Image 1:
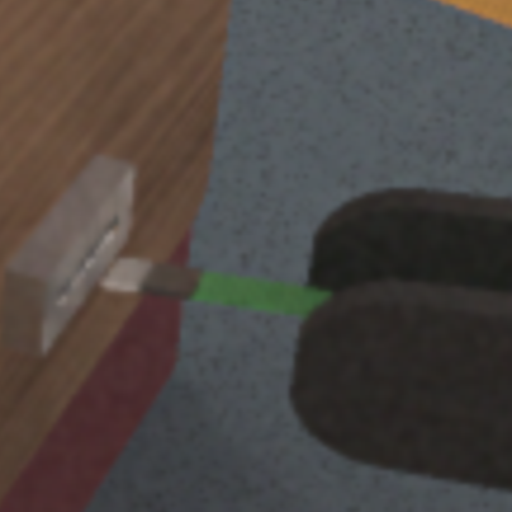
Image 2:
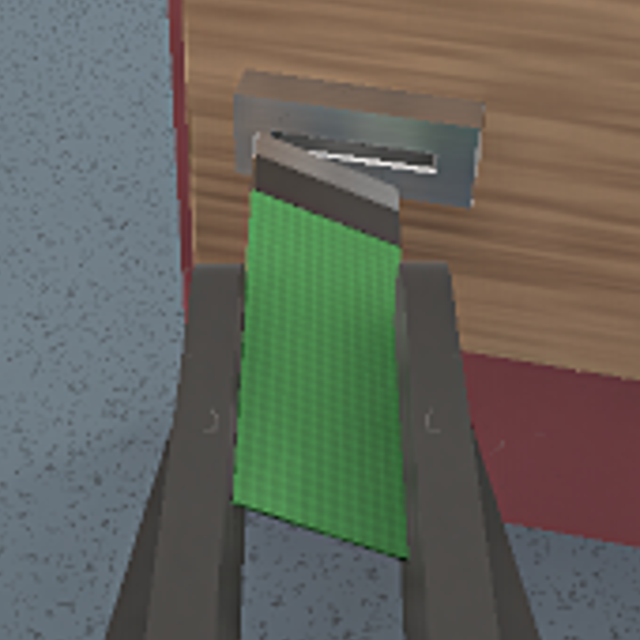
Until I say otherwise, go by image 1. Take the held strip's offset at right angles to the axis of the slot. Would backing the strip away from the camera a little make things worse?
No
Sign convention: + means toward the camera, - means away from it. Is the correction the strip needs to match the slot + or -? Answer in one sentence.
The correction is -.
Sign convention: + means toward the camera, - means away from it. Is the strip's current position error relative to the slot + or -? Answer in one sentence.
The error is +.
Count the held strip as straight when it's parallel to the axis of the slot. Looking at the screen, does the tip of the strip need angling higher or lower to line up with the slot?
Higher
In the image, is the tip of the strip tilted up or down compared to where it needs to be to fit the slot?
down
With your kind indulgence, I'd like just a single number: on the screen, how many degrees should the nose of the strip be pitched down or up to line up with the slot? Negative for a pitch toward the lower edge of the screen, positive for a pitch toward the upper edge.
+8°
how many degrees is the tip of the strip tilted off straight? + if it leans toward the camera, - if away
+10°
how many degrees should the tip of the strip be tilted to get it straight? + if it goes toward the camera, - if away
-10°
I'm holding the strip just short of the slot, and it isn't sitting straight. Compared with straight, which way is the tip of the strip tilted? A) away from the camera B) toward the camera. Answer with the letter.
B
